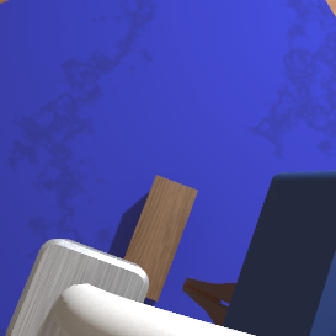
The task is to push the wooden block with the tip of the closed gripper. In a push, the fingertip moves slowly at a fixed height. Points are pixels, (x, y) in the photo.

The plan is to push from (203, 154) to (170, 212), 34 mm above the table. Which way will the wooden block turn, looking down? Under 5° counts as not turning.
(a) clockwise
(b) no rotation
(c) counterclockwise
b
